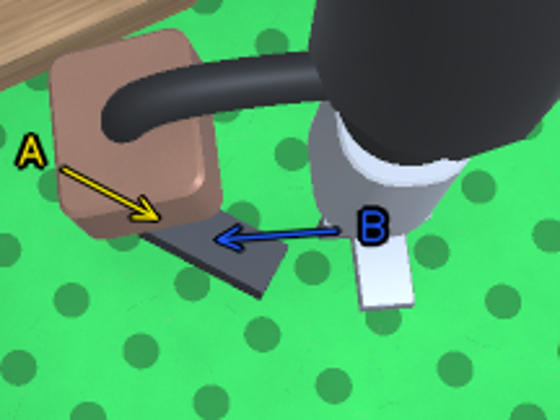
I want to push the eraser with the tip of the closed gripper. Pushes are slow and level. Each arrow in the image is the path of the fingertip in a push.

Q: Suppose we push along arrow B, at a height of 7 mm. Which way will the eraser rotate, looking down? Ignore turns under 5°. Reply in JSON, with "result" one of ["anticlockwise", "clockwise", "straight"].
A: {"result": "clockwise"}
